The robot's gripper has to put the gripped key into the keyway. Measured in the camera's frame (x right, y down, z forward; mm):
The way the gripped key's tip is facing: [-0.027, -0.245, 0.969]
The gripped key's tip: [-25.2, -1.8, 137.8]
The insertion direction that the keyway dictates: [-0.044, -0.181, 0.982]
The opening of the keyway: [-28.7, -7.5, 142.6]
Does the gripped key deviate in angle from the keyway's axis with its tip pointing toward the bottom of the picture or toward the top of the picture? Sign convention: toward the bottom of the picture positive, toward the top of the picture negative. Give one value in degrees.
-4
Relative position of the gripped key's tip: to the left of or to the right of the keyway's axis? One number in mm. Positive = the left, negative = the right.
-3
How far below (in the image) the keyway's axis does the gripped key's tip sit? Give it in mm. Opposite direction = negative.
5
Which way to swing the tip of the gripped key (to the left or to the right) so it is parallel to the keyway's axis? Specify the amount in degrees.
1 deg left
